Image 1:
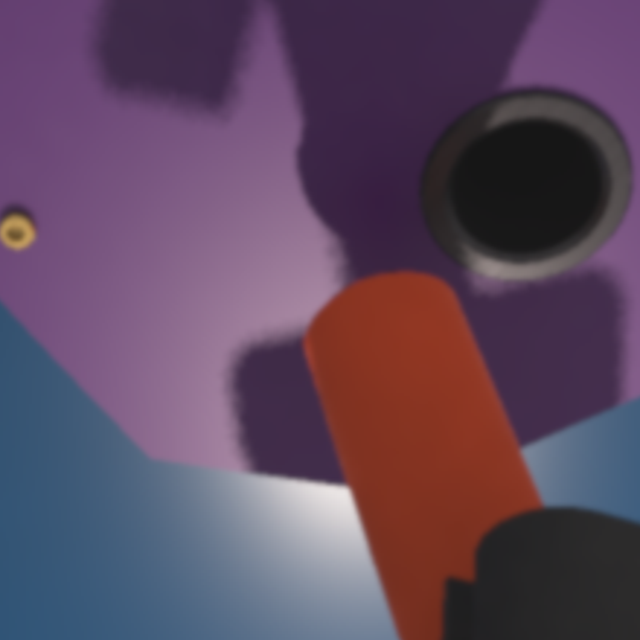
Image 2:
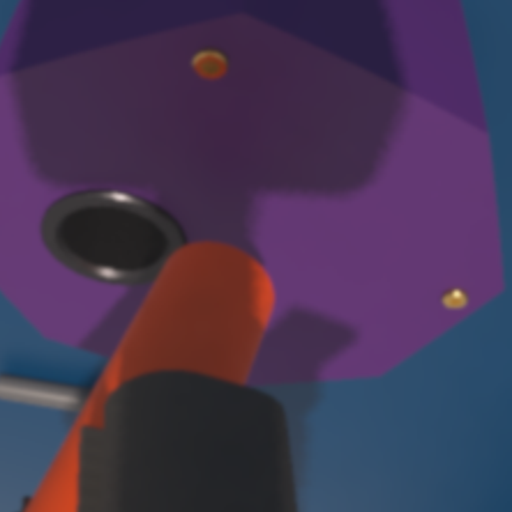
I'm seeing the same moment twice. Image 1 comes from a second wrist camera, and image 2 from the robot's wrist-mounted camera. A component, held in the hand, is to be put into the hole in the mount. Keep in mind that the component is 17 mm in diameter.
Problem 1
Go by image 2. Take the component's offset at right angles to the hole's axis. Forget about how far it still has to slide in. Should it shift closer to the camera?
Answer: No

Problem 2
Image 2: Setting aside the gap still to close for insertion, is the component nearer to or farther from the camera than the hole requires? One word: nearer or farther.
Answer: nearer

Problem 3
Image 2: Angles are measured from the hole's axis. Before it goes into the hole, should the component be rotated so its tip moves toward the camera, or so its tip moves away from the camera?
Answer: It should be rotated so its tip moves toward the camera.

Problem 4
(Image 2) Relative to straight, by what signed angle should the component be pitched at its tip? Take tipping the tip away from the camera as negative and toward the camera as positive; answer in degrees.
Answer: +16°

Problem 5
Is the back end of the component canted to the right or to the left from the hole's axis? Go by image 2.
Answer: left

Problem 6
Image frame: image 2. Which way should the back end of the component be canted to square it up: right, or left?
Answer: It should be canted right.
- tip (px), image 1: [378, 316]
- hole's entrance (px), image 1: [528, 193]
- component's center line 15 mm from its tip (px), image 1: [419, 431]
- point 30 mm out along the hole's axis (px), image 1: [584, 354]
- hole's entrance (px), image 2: [112, 244]
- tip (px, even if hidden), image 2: [219, 285]
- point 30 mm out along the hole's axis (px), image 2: [77, 408]
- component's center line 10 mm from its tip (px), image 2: [200, 326]
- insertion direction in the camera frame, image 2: [0.13, -0.85, 0.51]
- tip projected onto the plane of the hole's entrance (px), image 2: [226, 229]
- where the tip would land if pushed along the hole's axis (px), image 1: [373, 263]
